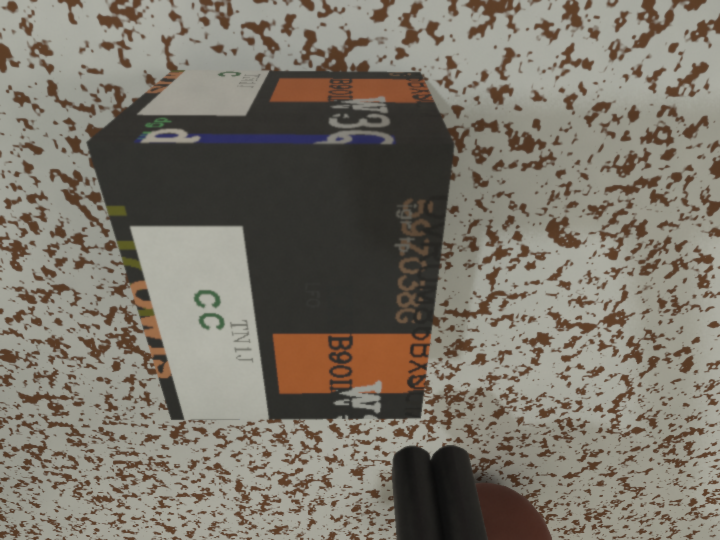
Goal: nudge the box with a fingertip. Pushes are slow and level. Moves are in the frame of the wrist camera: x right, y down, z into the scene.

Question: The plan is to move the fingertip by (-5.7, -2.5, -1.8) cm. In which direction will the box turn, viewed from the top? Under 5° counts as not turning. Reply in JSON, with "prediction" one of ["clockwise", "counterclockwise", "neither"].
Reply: {"prediction": "clockwise"}
